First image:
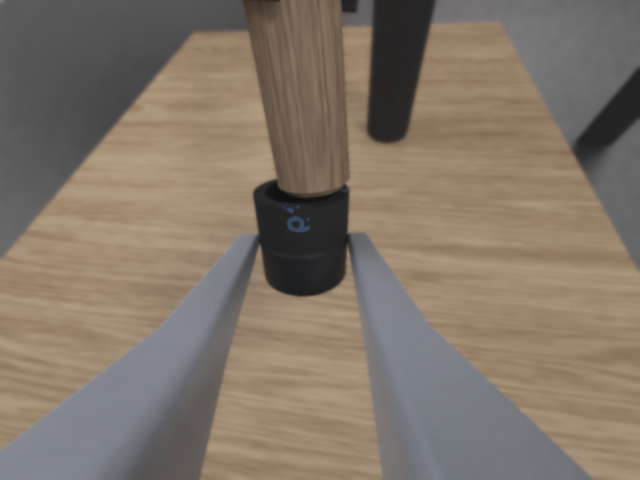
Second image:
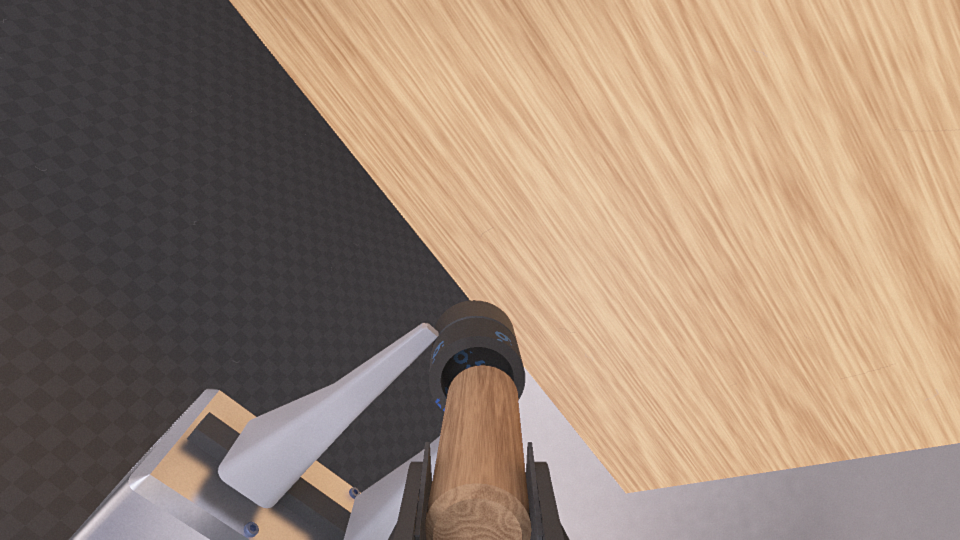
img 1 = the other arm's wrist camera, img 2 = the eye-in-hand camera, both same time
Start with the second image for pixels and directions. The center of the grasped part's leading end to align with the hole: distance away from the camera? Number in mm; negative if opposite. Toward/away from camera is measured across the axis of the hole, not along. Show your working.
The second image: leading end at [482, 395], hole at [477, 380]
The first image: leading end at [314, 186], hole at [301, 189]
Let g be the gap along the axis, d the offset away from the second image's camera, and s the offset to the right in the second image
s ≈ 1.3 mm
In the second image it looks 4.8 mm out along the axis: 0.49 g + 0.87 d - 0.01 s = 4.8
In the first image it looks 0.9 mm out along the axis: 0.94 g - 0.23 d + 0.24 s = 0.9
Solving: g = 1.7 mm, d = 4.6 mm
=> -4.6
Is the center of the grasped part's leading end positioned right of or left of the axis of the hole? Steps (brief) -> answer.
Leading end at [482, 395], hole at [477, 380]
Gap along the axis ≈ 1.7 mm
Pushed straight in, it lands at [482, 392]
Its miss has a component of 4.2 px right
Scale that way ≈ 3.13 px/mm
Offset = 4.2 / 3.13 = 1.3 mm
=> Right
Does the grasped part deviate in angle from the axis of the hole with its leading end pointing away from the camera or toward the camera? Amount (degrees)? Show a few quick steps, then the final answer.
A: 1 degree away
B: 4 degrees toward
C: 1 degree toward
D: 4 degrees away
Leading end at [482, 395]
50 mm back along its center line: [478, 498]
If it were straight, that would be at [494, 510]
The difference has a component of 12.1 px toward the camera
At about 3.61 px/mm, that's 12.1 / 3.61 = 3.4 mm
Its back end leans asin(3.4 / 50) = 4° that way, so its leading end points away from the camera
=> D
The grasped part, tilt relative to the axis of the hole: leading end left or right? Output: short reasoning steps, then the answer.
Leading end at [482, 395]
50 mm back along its center line: [478, 498]
If it were straight, that would be at [494, 510]
The difference has a component of 14.0 px left
At about 4.42 px/mm, that's 14.0 / 4.42 = 3.2 mm
Its back end leans asin(3.2 / 50) = 4° that way, so its leading end points right
=> Right
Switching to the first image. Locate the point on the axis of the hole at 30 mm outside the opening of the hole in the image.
[296, 81]
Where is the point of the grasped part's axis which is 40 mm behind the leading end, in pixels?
[295, 24]
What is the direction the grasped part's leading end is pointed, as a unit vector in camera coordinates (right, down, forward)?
[0.11, 0.86, 0.51]
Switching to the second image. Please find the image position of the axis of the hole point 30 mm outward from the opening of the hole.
[482, 436]
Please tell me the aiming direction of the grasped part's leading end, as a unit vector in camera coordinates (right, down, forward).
[0.03, -0.25, 0.97]
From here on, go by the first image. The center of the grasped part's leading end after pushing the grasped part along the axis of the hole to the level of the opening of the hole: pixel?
[314, 191]
